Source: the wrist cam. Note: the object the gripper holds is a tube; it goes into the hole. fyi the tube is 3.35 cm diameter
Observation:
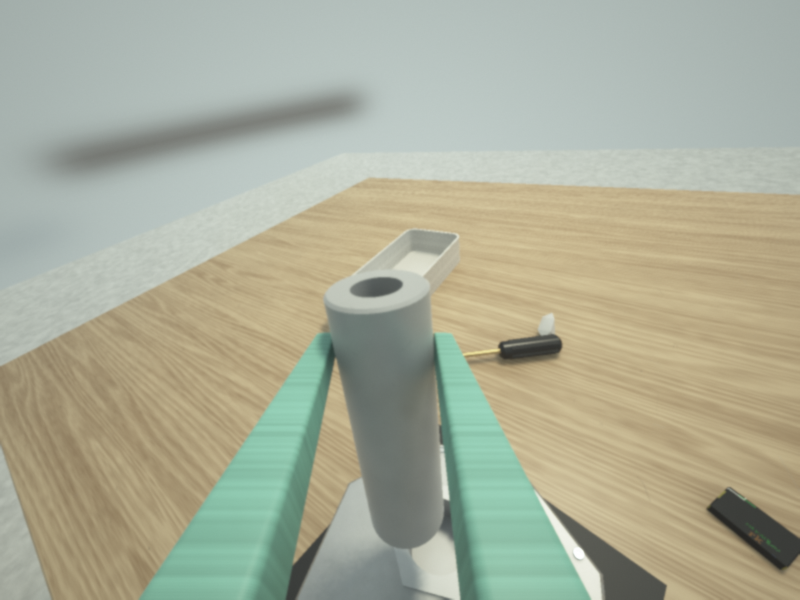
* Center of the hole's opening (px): [438, 533]
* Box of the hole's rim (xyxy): [406, 497, 471, 575]
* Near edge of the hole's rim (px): [449, 574]
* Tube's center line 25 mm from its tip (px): [401, 470]
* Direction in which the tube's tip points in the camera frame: [0.10, 0.91, 0.41]
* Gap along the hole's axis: 50.8 mm
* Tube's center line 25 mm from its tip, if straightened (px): [398, 482]
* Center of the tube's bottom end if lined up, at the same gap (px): [430, 494]
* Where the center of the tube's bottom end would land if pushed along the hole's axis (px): [419, 545]
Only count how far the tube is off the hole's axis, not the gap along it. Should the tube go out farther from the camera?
Yes
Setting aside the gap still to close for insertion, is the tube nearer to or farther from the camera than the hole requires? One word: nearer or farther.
nearer
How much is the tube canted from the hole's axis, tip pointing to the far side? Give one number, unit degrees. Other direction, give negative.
-11
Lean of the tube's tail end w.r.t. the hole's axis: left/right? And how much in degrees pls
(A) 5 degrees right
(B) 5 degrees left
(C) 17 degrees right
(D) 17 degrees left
A
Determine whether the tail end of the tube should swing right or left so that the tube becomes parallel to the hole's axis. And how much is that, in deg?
5 degrees left
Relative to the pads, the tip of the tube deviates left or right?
Right
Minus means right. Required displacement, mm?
-11.8 mm
